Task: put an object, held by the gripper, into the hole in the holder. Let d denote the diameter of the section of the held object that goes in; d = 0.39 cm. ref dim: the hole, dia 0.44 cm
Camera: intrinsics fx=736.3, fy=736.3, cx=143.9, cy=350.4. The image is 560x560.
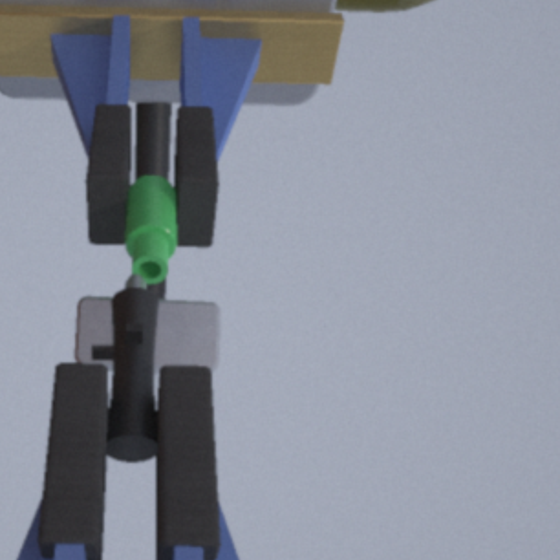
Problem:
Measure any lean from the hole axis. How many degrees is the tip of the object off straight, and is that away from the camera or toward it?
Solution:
7°, toward the camera

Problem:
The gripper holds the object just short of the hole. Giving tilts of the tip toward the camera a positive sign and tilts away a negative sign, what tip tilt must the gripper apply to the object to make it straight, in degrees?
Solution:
-7°

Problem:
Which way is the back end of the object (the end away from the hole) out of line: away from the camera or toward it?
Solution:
Away from the camera

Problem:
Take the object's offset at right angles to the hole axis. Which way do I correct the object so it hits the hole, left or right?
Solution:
right

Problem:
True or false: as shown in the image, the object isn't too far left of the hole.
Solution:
False
